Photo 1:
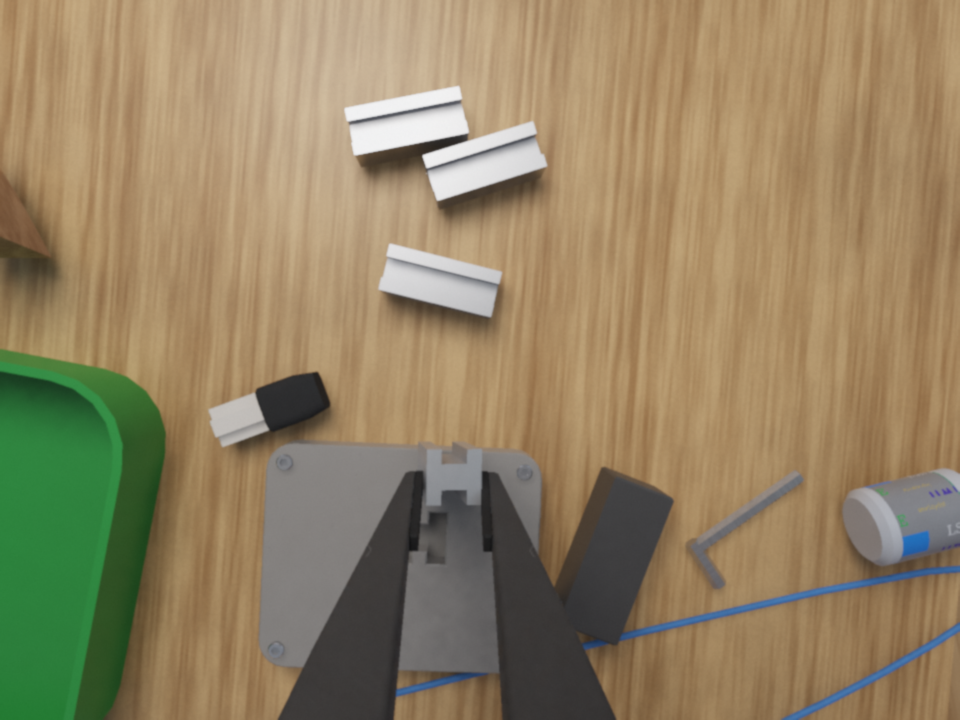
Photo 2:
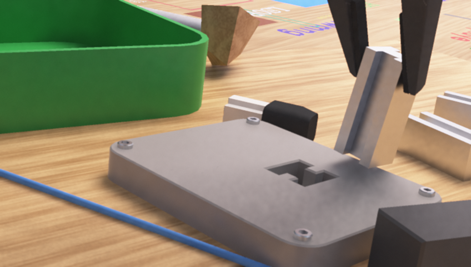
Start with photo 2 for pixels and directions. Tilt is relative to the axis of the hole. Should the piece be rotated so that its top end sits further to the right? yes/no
no
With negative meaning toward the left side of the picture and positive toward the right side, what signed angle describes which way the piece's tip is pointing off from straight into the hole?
-8°
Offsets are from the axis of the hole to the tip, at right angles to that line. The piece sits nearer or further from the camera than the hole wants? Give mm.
Further, 15.3 mm.
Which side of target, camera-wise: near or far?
Far.
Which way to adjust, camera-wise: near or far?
Near.
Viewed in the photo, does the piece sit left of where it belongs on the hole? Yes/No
No
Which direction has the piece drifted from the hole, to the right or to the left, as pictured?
It has drifted to the right.
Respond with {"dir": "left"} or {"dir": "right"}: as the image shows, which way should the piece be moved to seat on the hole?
{"dir": "left"}
